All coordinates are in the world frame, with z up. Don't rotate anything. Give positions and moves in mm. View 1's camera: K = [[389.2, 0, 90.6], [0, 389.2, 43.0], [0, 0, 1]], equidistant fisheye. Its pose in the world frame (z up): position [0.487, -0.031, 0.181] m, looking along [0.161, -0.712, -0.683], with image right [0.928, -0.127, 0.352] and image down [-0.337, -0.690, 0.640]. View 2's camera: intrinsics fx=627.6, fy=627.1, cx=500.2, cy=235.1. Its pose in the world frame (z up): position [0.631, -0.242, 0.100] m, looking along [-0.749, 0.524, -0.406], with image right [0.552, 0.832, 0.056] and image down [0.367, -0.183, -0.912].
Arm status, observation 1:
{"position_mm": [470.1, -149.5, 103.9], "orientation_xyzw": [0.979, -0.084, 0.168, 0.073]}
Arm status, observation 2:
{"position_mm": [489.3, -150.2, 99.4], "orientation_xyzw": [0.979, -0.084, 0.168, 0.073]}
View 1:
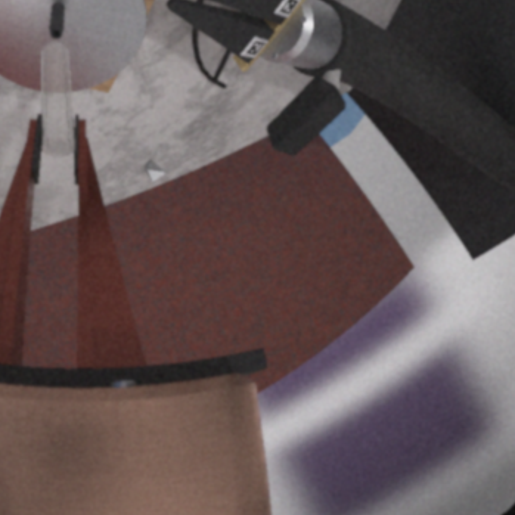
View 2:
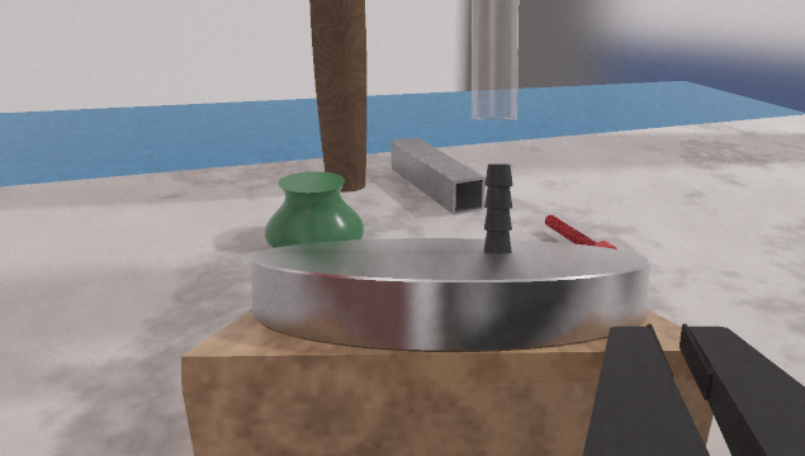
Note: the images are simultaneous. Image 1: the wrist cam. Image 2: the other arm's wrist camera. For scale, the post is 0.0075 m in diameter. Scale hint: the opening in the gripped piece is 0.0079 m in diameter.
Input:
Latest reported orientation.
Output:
[0.979, -0.084, 0.168, 0.073]

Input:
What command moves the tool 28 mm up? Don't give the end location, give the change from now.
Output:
[0.0, 0.0, 28.0]

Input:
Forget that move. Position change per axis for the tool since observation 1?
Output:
[19.2, -0.7, -4.5]
